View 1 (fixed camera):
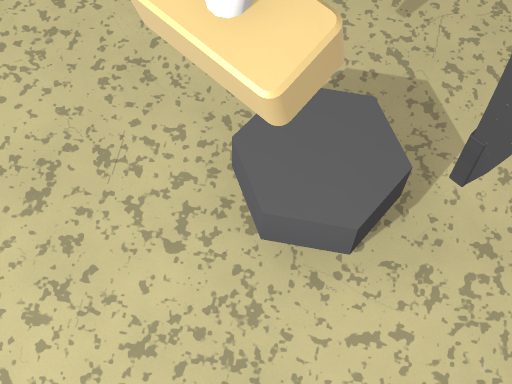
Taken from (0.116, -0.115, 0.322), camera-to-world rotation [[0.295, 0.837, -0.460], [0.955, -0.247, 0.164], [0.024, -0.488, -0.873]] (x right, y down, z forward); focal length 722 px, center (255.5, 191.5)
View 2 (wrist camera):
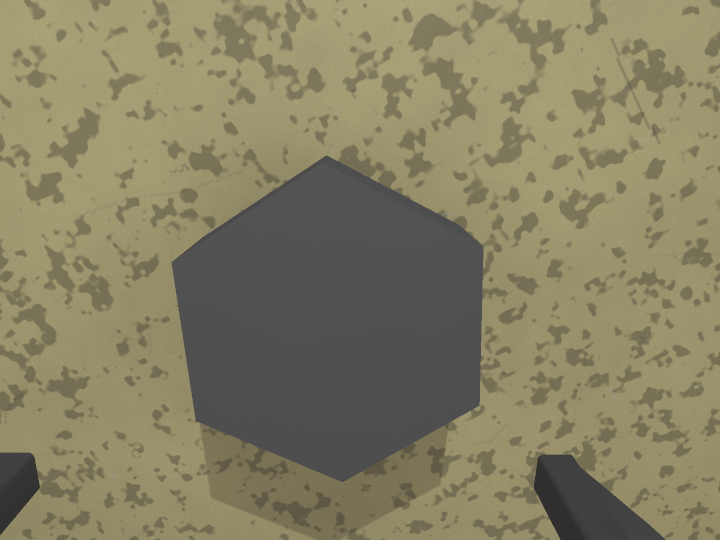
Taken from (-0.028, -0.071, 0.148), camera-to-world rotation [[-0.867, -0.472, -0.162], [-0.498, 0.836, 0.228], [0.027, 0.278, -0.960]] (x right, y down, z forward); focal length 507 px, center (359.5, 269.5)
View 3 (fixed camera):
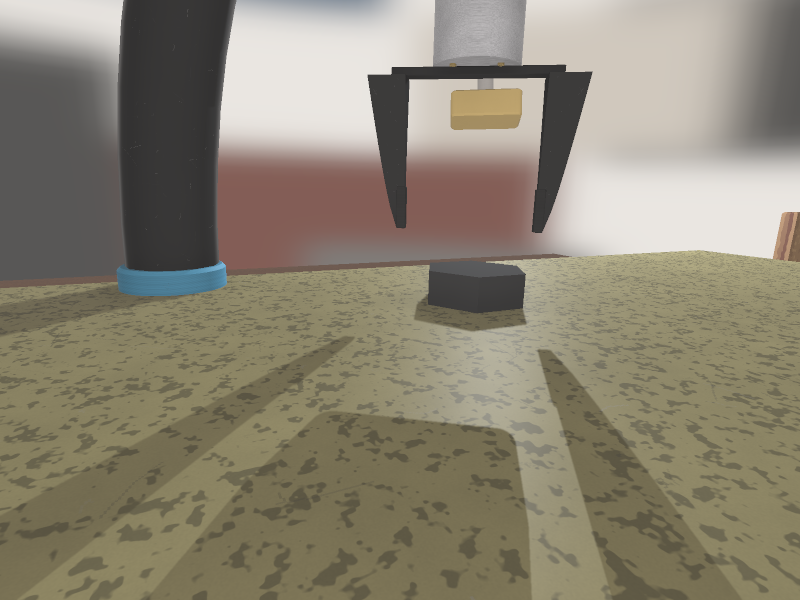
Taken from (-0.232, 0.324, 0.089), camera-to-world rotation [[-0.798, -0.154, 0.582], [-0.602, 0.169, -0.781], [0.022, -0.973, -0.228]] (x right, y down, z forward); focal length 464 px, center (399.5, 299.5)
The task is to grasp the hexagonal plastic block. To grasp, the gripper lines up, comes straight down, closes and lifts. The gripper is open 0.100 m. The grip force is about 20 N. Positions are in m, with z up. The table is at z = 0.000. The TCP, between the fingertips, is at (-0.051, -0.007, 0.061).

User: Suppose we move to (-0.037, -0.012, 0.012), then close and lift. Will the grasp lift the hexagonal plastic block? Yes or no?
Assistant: No
